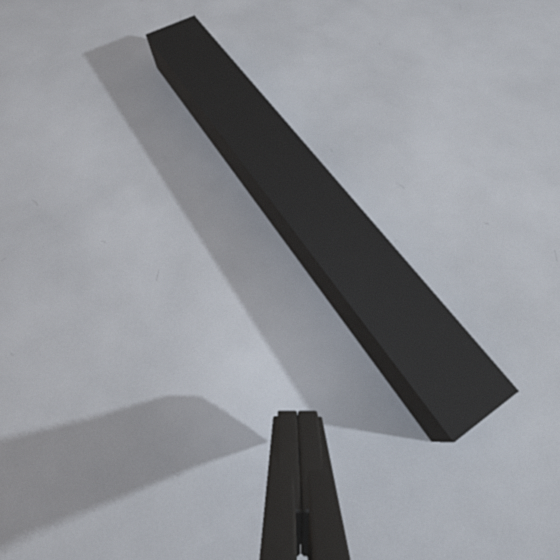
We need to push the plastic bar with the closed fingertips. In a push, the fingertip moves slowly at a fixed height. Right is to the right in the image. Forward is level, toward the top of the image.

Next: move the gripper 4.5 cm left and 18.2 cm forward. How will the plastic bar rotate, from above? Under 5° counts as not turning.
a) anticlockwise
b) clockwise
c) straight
b
